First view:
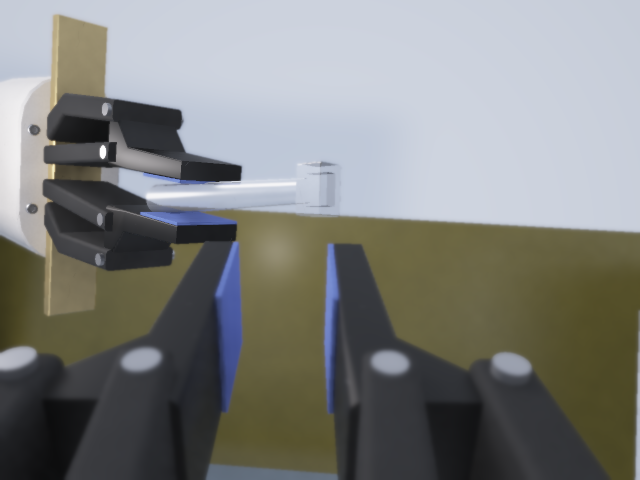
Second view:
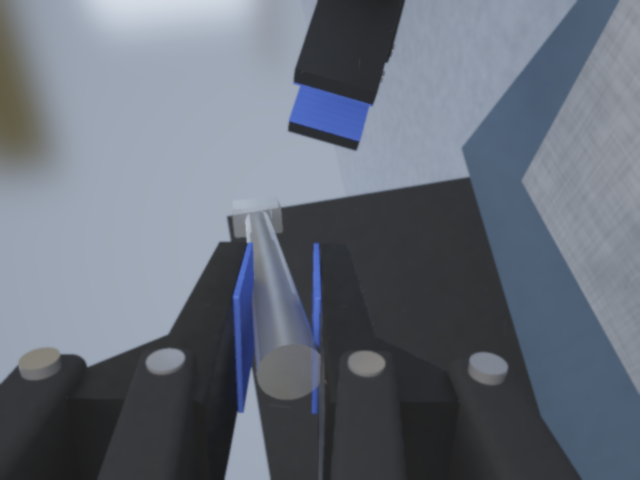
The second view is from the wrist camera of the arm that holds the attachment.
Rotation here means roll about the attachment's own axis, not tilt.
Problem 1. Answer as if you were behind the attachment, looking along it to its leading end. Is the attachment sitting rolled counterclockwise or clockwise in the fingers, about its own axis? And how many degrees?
4° counterclockwise

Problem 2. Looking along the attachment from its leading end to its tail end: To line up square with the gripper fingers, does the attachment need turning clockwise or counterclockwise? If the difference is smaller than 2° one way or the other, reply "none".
Counterclockwise

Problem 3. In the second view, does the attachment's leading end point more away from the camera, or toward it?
Away
